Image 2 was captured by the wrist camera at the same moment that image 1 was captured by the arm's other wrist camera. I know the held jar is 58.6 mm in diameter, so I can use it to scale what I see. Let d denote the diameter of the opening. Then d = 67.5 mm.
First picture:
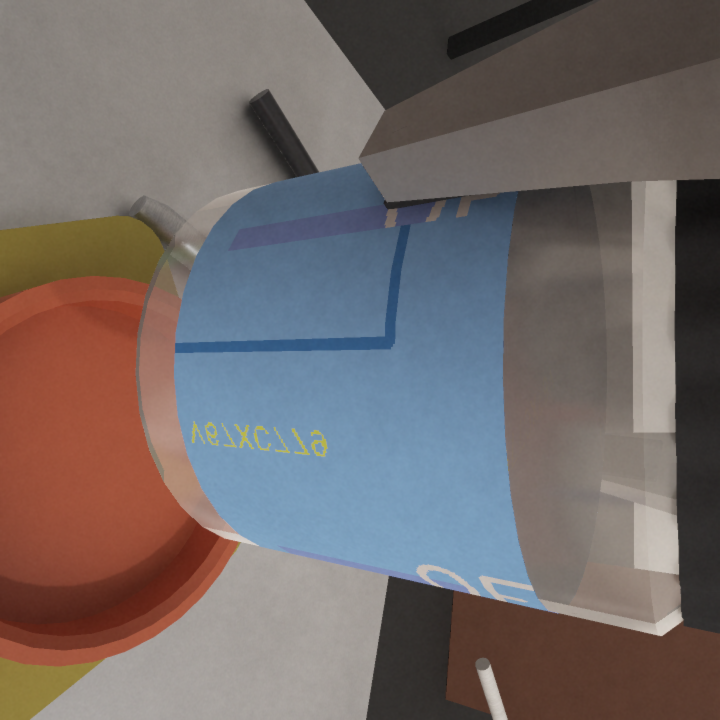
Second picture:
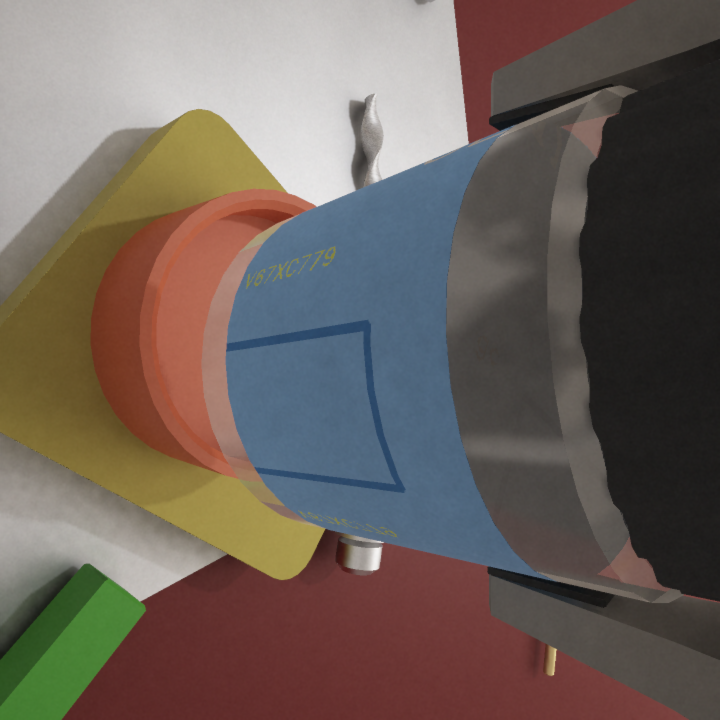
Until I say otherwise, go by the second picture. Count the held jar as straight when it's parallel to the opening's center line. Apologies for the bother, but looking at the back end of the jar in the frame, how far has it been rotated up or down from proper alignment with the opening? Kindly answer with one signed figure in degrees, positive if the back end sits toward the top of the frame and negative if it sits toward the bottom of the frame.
+6°
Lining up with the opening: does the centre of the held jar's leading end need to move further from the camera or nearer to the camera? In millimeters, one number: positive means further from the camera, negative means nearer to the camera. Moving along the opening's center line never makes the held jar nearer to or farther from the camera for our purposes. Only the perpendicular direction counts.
17
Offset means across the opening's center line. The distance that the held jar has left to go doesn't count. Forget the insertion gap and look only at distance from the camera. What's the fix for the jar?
Move it away from the camera.
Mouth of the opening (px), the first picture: x=124, y=461
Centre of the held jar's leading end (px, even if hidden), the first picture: x=274, y=365
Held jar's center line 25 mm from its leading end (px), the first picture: x=403, y=365
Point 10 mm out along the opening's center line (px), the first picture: x=153, y=463
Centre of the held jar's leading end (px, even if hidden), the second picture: x=334, y=369
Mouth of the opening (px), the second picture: x=282, y=336
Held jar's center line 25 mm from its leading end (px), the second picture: x=436, y=360
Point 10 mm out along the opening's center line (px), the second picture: x=305, y=336
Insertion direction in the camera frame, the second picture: [-0.70, -0.03, 0.71]
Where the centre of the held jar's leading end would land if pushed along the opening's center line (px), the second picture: x=225, y=362
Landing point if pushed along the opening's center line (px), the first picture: x=141, y=375
